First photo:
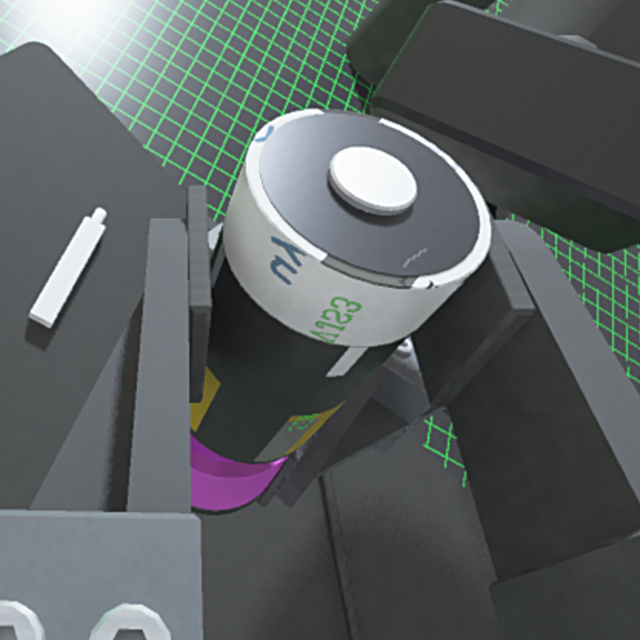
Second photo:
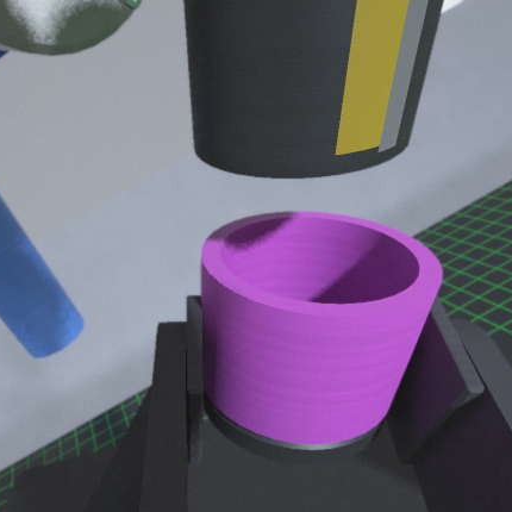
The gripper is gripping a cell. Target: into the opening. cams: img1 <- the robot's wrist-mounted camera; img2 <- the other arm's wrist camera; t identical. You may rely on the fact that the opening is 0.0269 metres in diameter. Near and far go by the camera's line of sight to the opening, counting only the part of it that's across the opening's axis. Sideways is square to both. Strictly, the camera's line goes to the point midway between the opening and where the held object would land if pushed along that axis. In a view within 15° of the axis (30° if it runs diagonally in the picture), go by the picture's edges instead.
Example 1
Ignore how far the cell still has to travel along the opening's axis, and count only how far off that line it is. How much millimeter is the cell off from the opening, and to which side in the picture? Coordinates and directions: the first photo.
2.9 mm to the right
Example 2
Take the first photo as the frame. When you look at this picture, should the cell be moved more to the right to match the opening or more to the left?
left
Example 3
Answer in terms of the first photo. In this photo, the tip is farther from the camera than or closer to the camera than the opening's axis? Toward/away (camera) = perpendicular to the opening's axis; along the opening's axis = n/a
closer
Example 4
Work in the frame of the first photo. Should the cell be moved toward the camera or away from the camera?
away from the camera
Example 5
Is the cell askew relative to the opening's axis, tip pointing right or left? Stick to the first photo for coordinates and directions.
left
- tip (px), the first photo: (243, 389)
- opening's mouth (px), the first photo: (224, 395)
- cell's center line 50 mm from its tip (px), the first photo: (369, 184)
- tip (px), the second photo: (296, 142)
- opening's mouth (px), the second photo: (315, 253)
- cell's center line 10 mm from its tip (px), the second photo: (303, 45)
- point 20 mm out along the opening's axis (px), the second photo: (347, 86)
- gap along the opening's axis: 13.7 mm
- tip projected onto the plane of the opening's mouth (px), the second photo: (282, 243)
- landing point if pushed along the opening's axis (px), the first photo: (231, 420)
